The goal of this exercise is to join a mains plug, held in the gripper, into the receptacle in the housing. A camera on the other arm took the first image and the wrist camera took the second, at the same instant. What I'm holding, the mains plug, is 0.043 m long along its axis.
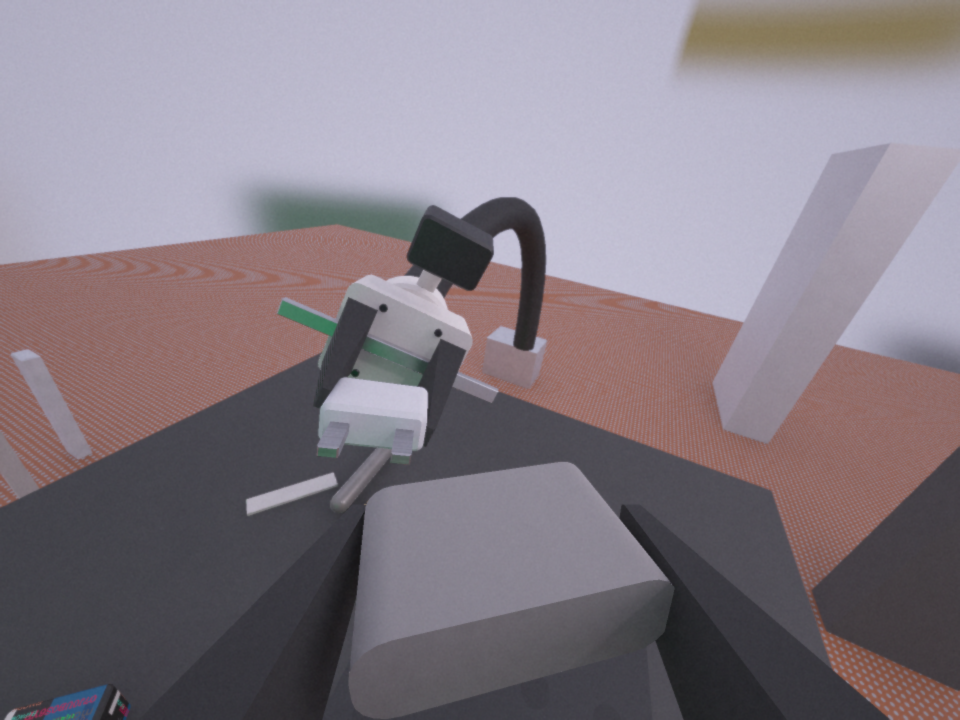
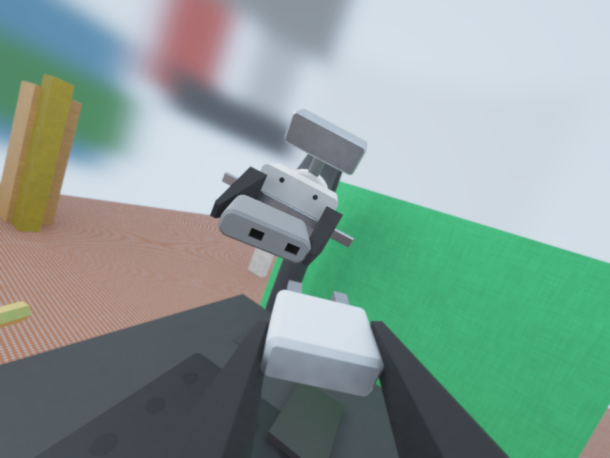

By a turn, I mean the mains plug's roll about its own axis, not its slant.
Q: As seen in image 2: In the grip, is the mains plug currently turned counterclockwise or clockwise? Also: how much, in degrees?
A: clockwise, 16°
